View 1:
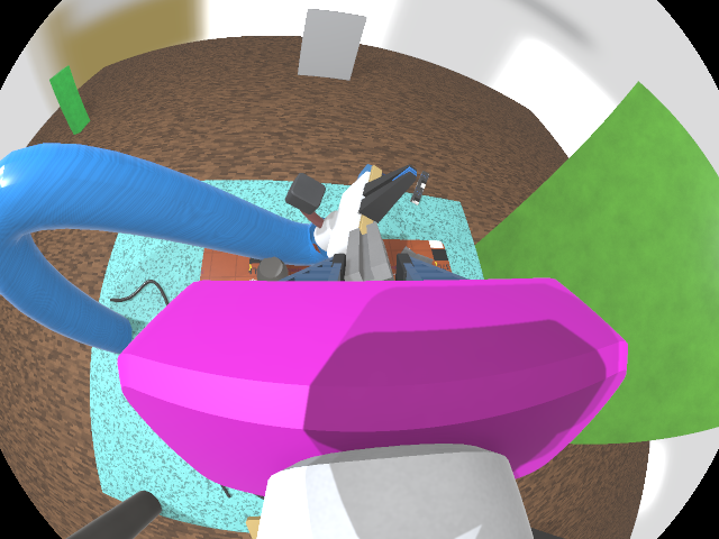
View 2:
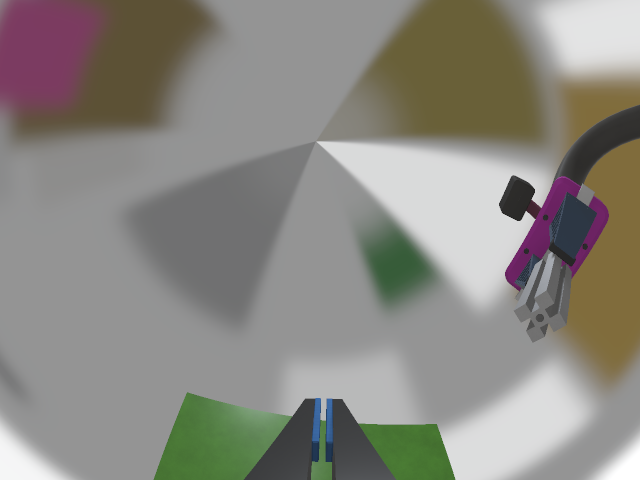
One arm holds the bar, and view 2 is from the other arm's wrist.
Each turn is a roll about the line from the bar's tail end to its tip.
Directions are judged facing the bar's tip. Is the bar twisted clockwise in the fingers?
yes

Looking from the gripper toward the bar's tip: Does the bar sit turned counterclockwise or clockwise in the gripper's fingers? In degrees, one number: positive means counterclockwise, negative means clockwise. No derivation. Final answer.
20
